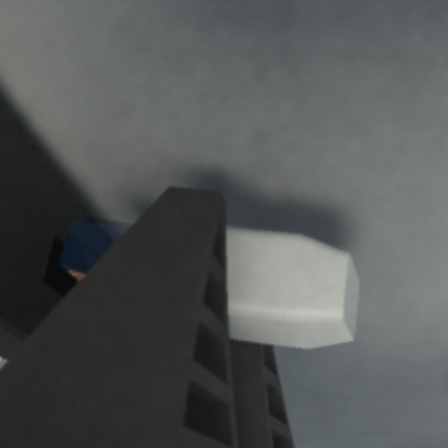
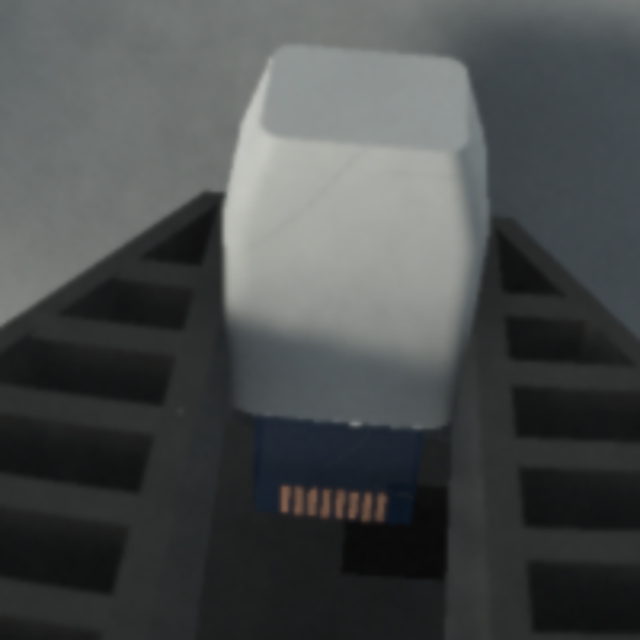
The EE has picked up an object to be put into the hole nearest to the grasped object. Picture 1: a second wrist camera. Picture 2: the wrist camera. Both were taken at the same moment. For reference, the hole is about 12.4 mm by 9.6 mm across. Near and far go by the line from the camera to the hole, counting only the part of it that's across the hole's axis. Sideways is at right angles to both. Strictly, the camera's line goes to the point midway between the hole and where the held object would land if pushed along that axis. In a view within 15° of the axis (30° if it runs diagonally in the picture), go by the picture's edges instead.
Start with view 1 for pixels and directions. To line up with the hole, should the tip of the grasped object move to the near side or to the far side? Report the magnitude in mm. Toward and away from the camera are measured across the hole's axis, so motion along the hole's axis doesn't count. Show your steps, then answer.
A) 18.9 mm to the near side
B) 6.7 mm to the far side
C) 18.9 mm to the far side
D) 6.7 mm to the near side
View 1: tip at [83, 258], hole at [68, 274]
View 2: tip at [334, 484], hole at [421, 541]
Let g be the gap along the axis, d the offset away from view 1's camera, and s the offset downward in view 1
s ≈ -2.6 mm
In view 1 it looks 2.1 mm out along the axis: 0.86 g + 0.51 d + 0.01 s = 2.1
In view 2 it looks -7.2 mm across the axis (right is positive): 0.9 d + 0.44 s = -7.2
Solving: g = 6.5 mm, d = -6.7 mm
So: B
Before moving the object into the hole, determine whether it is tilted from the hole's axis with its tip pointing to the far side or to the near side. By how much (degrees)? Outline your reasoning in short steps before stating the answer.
If it were straight, the object would be seen about 60° from end-on
It's seen about 59° from end-on
Its rear end leans 60 - 59 = 1° to the near side, so its tip points to the far side
So: Far side, 1°
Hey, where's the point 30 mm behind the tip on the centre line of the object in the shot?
[288, 292]
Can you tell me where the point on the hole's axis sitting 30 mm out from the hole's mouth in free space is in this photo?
[254, 298]
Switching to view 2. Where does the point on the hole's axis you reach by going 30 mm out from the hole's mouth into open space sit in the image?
[467, 274]
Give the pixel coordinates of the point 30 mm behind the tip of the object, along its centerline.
[358, 200]
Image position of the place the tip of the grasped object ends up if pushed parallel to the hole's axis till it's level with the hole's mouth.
[330, 532]
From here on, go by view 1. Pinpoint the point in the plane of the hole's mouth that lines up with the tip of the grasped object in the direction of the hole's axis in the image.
[45, 252]
